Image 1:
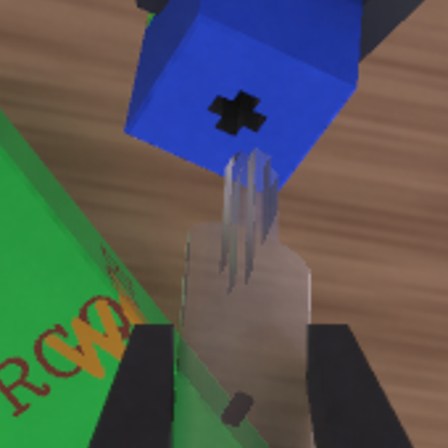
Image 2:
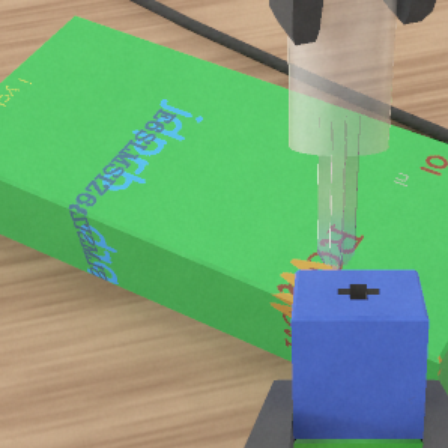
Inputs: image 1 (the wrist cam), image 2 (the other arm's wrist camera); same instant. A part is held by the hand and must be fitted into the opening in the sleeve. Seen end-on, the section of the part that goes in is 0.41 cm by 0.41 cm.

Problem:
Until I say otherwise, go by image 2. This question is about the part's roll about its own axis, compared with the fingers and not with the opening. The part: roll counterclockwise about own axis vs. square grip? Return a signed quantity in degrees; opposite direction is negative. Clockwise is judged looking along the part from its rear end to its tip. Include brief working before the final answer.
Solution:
Across its tip, its midline runs from [324, 263] to [346, 263]
Square in the fingers, that would run from [325, 265] to [345, 260]
So it's rolled about 26° clockwise
So: -26

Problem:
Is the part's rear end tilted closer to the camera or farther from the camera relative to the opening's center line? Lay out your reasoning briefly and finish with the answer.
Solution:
If it were straight, the part would be seen about 70° from end-on
It's seen about 59° from end-on
Its rear end leans 70 - 59 = 11° closer to the camera, so its tip points farther from the camera
So: closer

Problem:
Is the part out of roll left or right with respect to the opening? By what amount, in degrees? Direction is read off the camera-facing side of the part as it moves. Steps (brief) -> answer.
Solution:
Across its tip, its midline runs from [324, 263] to [346, 263]
Matched to the opening, that would run from [324, 262] to [346, 263]
So it's rolled about 2° right
So: right, 2 degrees

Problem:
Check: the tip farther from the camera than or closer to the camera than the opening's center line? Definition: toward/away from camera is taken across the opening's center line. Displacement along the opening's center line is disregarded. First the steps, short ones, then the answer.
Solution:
Image 2: tip at [335, 263], opening at [358, 291]
Image 1: tip at [252, 160], opening at [237, 113]
Let g be the gap along the axis, d the offset away from image 2's camera, and s the offset to the right in image 2
s ≈ -2.5 mm
In image 2 it looks 3.1 mm out along the axis: 0.93 g + 0.37 d = 3.1
In image 1 it looks 3.6 mm out along the axis: 0.65 g + 0.71 d - 0.29 s = 3.6
Solving: g = 2.7 mm, d = 1.6 mm
So: farther

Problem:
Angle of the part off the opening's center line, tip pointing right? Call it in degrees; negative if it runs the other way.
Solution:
-1
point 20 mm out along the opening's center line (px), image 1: [213, 288]
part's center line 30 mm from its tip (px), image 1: [245, 395]
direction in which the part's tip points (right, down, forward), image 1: [0.04, -0.59, 0.80]
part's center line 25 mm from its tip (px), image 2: [341, 32]
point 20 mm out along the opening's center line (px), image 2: [361, 105]
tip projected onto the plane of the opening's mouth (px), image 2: [335, 285]
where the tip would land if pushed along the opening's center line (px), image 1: [254, 139]

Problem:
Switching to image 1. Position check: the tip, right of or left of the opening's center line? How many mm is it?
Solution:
right, 1.7 mm

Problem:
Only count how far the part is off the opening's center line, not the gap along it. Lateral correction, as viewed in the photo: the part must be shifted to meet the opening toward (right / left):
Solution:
Left

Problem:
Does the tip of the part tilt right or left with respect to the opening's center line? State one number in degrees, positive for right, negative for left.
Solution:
-3
